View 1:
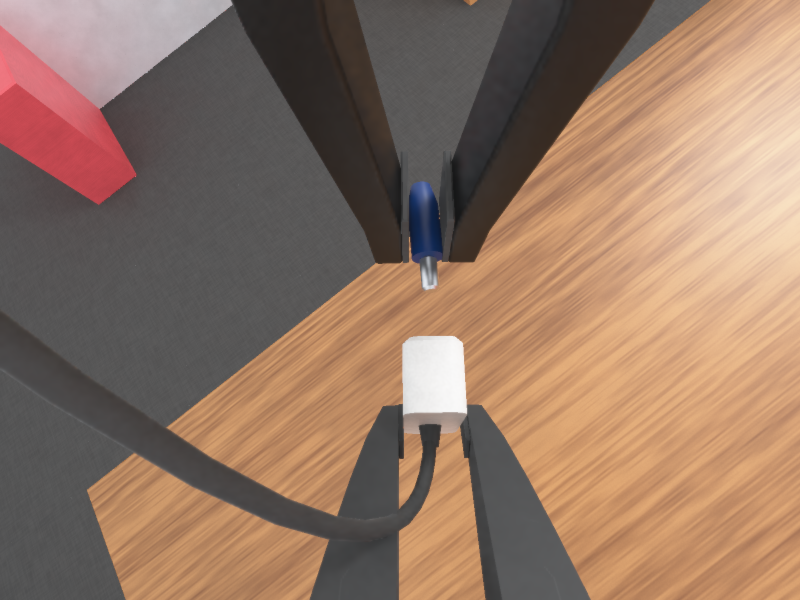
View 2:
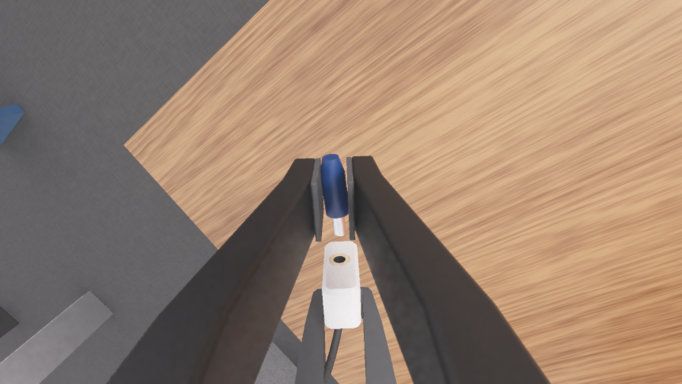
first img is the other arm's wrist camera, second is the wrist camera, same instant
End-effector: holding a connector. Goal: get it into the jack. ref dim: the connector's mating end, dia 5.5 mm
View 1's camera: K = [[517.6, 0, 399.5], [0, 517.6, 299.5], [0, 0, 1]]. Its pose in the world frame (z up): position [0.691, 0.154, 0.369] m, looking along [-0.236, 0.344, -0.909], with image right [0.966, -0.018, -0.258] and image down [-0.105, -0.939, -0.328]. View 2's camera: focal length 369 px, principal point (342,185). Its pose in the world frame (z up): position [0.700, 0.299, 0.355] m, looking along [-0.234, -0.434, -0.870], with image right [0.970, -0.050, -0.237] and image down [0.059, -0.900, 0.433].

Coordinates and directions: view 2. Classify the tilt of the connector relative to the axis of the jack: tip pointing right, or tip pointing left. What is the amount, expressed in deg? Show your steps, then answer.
Tip at (340,233)
30 mm back along its center line: (332,171)
If it were straight, that would be at (337,169)
The difference has a component of 5.1 px left
At about 2.51 px/mm, that's 5.1 / 2.51 = 2.0 mm
Its back end leans asin(2.0 / 30) = 4° that way, so its tip points right
So: Right, 4°
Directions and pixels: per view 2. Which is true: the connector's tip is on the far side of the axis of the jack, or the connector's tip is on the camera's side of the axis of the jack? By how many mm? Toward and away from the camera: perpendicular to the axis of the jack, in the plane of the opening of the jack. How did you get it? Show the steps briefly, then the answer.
View 2: tip at (340,233), jack at (339,259)
View 1: tip at (431,290), jack at (427,357)
Let g be the gap along the axis, d the offset away from view 2's camera, and s the offset to the right in view 2
s ≈ 1.1 mm
In view 2 it looks 11.0 mm out along the axis: 0.82 g + 0.58 d = 11.0
In view 1 it looks 20.0 mm out along the axis: 0.96 g - 0.27 d - 0.02 s = 20.0
Solving: g = 18.7 mm, d = -7.5 mm
So: Camera's side, 7.5 mm
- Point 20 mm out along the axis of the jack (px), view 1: (426,296)
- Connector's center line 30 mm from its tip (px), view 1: (422,203)
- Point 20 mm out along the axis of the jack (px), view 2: (337,222)
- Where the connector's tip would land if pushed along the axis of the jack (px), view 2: (342,269)
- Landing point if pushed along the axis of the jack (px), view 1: (433,350)
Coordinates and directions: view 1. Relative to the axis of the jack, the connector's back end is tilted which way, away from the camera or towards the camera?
Towards
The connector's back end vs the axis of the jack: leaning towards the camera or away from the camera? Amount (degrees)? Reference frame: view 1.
Towards, 3°
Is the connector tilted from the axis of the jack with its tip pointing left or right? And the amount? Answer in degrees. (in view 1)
Right, 4°
